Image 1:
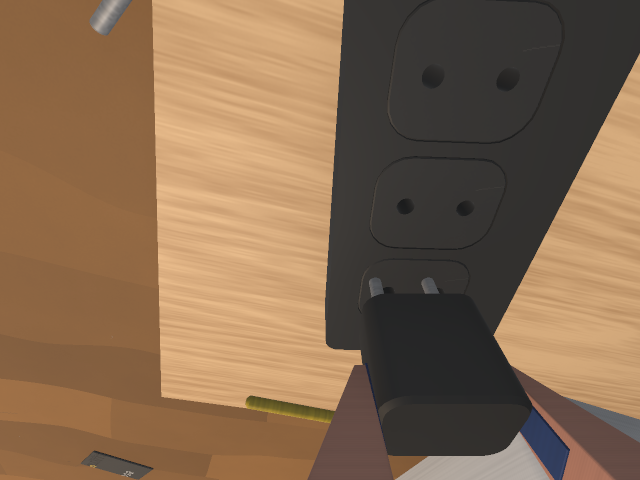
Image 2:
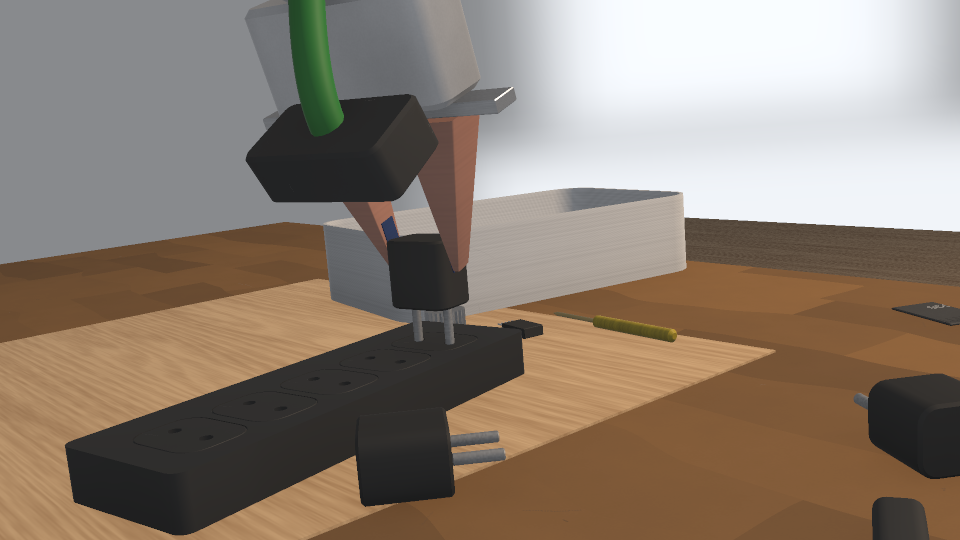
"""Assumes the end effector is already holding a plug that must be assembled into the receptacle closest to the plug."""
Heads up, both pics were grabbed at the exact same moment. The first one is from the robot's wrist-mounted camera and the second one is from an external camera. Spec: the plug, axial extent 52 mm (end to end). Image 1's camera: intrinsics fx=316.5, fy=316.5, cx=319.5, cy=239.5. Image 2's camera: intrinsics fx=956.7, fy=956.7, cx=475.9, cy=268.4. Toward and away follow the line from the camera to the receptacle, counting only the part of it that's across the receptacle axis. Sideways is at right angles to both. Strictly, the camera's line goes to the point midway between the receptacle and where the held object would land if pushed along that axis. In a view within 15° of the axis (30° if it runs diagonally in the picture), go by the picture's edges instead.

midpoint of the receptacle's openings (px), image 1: [412, 292]
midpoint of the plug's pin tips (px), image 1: [400, 281]
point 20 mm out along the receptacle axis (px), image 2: [430, 301]
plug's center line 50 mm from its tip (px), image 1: [446, 424]
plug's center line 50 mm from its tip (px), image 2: [425, 241]

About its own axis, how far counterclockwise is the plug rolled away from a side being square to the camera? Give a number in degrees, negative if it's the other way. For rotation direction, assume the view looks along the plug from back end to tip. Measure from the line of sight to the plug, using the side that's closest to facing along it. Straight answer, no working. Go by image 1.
-21
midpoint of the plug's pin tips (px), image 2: [434, 342]
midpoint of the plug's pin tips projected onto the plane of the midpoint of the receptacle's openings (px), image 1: [400, 278]
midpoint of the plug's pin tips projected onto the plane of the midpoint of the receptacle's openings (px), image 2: [434, 345]

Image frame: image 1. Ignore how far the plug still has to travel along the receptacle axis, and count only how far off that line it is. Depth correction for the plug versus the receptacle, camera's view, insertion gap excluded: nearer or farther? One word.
farther

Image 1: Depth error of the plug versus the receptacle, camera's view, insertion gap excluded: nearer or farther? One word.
nearer
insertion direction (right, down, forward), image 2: [0.08, 0.98, 0.17]
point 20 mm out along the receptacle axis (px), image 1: [427, 335]

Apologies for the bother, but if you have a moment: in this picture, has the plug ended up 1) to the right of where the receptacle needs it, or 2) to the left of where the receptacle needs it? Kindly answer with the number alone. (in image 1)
2

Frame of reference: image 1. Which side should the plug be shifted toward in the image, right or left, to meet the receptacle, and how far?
Right, 2.6 mm

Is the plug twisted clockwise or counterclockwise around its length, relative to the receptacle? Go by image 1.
counterclockwise

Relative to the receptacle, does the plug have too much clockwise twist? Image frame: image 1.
No.
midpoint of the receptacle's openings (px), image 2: [434, 341]
